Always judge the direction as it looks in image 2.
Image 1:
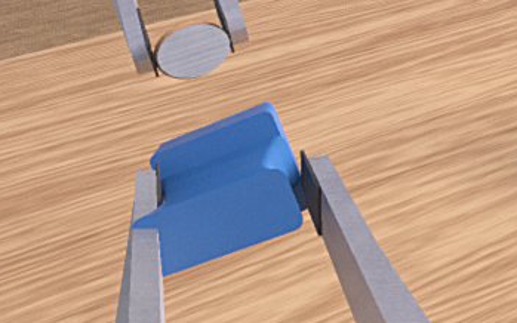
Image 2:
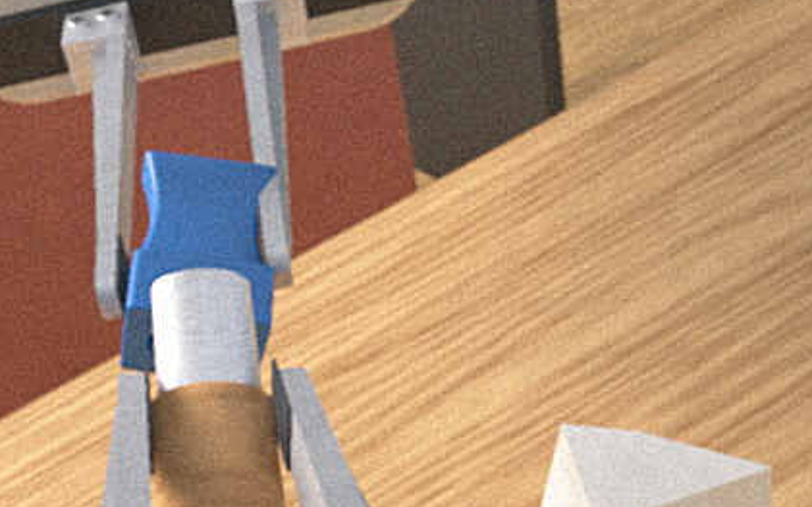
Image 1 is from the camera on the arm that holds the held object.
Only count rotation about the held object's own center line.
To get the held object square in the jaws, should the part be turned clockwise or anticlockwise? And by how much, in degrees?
18.0° anticlockwise
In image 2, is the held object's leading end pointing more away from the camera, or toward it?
toward
